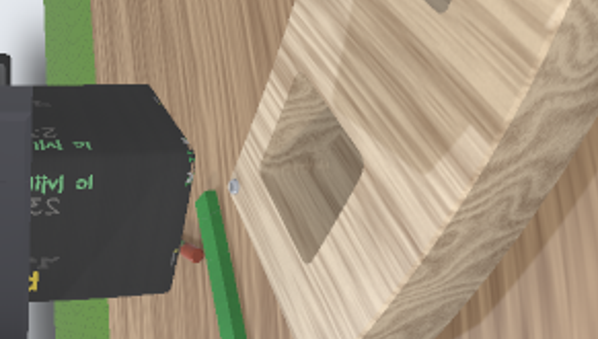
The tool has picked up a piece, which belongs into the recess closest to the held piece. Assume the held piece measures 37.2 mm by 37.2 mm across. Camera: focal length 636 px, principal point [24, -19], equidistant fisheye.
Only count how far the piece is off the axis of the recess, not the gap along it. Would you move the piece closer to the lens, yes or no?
No
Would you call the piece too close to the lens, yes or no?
Yes
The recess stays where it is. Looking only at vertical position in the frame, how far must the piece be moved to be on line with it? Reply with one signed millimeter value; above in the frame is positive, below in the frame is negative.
+1.7 mm
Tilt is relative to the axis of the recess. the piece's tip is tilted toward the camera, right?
yes
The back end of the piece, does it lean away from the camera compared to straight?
Yes
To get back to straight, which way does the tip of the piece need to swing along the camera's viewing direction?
Away from the camera
